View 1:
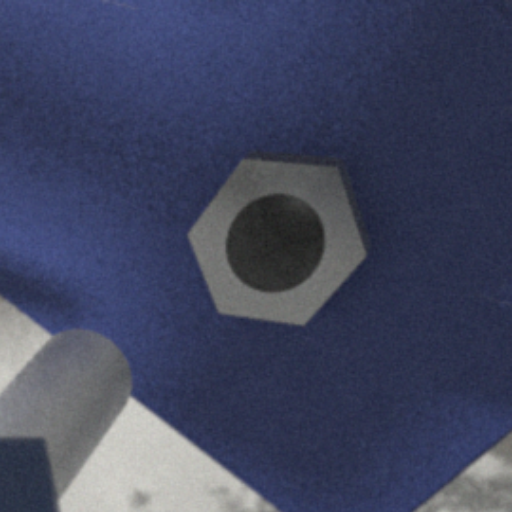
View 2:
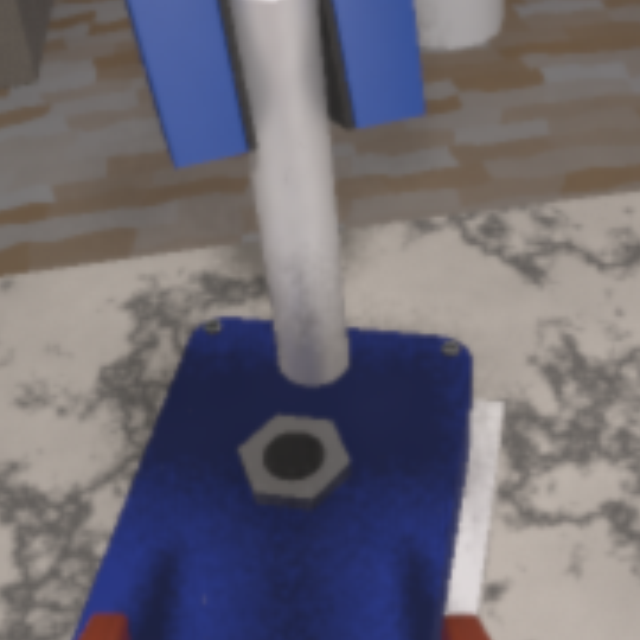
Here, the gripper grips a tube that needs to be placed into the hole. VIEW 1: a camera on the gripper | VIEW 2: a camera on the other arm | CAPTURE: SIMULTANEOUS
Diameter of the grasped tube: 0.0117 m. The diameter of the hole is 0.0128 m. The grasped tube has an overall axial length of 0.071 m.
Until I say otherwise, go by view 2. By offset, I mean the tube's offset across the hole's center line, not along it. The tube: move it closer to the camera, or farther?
Farther

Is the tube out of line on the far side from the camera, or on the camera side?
On the camera side, 11.8 mm.

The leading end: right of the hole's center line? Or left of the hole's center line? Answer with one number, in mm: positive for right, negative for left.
6.2
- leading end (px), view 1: (81, 379)
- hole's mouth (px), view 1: (274, 244)
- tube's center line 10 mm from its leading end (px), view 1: (51, 418)
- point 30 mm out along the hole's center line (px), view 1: (218, 332)
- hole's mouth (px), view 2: (293, 455)
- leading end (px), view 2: (314, 359)
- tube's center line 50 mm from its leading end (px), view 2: (284, 109)
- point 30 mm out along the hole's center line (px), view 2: (277, 353)
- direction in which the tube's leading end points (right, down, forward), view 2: [0.08, 0.73, 0.68]
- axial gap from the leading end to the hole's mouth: 39.5 mm
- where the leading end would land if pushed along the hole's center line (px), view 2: (331, 497)
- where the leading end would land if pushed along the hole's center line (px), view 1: (176, 260)

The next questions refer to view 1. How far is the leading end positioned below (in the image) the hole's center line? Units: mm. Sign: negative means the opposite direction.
4.1

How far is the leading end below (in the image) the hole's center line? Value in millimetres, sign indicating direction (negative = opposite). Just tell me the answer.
4.1
